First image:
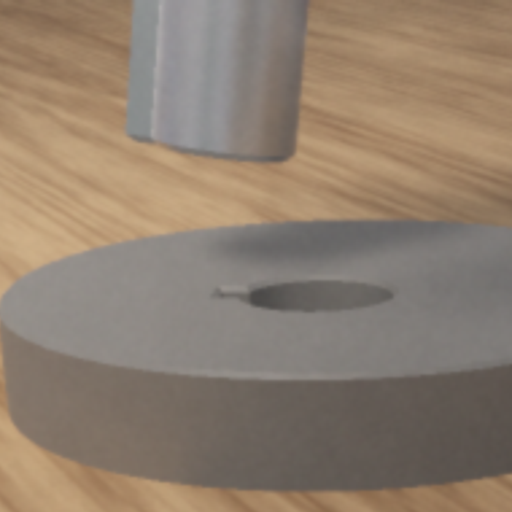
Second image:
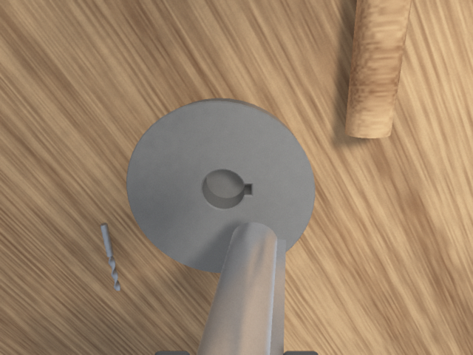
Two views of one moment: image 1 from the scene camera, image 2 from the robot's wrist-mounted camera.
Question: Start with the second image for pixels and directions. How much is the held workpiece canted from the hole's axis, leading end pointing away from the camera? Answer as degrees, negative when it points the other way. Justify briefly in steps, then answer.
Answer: Leading end at (254, 239)
50 mm back along its center line: (237, 334)
If it were straight, that would be at (255, 327)
The difference has a component of 10.4 px further from the camera
At about 2.08 px/mm, that's 10.4 / 2.08 = 5.0 mm
Its rear end leans asin(5.0 / 50) = 6° that way, so its leading end points nearer to the camera
Final answer: -6

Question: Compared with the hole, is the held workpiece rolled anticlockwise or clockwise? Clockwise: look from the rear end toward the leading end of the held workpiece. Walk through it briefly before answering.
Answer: Across its leading end, its midline runs from (231, 237) to (279, 242)
Matched to the hole, that would run from (231, 237) to (279, 241)
So it's rolled about 2° clockwise
Final answer: clockwise

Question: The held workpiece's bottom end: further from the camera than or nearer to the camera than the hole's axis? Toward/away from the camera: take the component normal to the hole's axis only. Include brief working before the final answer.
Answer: The second image: leading end at (254, 239), hole at (223, 190)
The first image: leading end at (223, 152), hole at (318, 292)
Let g be the gap along the axis, d the offset away from the second image's camera, and s the offset to the right in the second image
s ≈ 19.6 mm
In the second image it looks 20.4 mm out along the axis: 0.43 g + 0.89 d - 0.14 s = 20.4
In the first image it looks 23.0 mm out along the axis: 0.97 g + 0.22 d + 0.06 s = 23.0
Solving: g = 18.6 mm, d = 17.0 mm
Final answer: further

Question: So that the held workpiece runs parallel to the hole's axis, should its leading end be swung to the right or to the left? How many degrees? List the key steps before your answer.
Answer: Leading end at (254, 239)
50 mm back along its center line: (237, 334)
If it were straight, that would be at (255, 327)
The difference has a component of 16.4 px to the left
At about 2.93 px/mm, that's 16.4 / 2.93 = 5.6 mm
Its rear end leans asin(5.6 / 50) = 6° that way, so its leading end points to the right
Final answer: left, 6 deg

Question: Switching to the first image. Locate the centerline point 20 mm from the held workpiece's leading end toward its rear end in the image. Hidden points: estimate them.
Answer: (233, 26)

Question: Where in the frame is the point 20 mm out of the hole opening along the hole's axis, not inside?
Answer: (312, 164)

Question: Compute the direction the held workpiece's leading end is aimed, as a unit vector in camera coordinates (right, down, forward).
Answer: [-0.13, 0.94, 0.31]

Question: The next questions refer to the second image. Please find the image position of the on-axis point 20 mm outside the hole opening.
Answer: (218, 207)

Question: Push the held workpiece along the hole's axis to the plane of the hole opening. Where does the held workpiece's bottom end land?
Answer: (254, 220)

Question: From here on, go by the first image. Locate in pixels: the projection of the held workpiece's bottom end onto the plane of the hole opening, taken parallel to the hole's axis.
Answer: (230, 264)

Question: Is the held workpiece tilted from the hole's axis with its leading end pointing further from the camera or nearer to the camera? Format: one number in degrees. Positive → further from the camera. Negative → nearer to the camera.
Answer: -4

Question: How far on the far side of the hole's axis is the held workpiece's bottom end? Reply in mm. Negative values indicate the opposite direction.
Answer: 21.9

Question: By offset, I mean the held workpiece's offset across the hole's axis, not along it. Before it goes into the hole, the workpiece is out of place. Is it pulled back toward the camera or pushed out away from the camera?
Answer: Pushed out
